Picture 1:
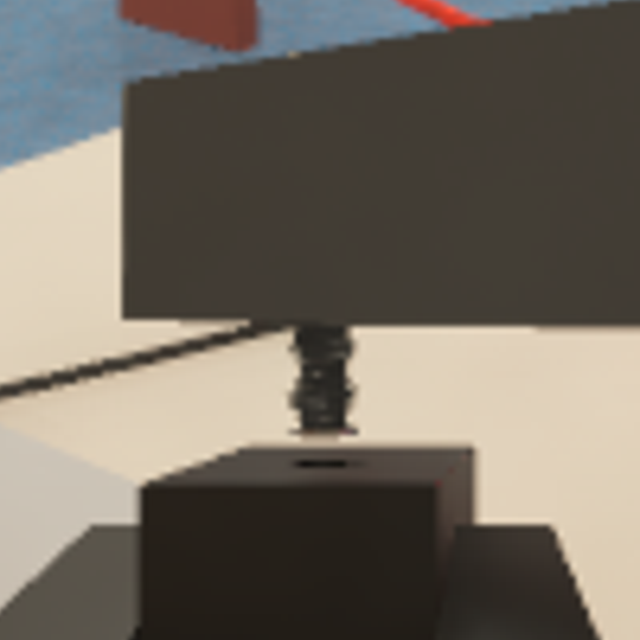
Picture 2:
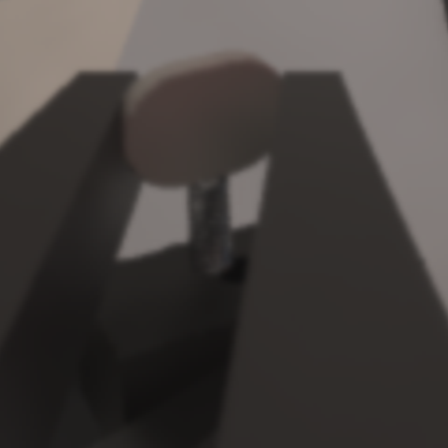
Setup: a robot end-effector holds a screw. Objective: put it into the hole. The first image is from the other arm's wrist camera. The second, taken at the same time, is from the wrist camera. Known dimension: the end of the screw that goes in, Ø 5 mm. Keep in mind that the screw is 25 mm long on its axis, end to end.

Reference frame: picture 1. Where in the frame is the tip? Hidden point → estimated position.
(322, 435)
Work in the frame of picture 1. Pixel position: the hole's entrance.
(327, 463)
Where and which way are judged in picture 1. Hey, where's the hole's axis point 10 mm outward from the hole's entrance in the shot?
(327, 315)
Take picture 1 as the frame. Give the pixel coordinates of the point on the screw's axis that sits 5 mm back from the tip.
(323, 359)
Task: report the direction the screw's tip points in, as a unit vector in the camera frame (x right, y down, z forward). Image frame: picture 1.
[0.00, 1.00, -0.03]
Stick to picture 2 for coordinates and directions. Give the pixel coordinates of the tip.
(211, 263)
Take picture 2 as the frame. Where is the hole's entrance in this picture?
(240, 269)
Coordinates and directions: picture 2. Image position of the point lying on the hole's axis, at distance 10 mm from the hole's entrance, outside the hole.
(237, 193)
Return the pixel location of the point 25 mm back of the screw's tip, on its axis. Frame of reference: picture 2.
(202, 62)
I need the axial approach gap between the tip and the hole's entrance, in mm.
2.1 mm
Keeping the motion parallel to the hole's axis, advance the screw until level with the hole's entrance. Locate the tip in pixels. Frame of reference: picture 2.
(211, 279)
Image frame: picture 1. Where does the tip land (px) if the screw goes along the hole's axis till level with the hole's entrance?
(322, 467)
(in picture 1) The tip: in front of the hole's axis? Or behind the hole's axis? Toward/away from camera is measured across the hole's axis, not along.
In front
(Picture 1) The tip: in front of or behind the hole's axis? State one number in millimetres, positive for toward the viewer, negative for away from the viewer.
3.6
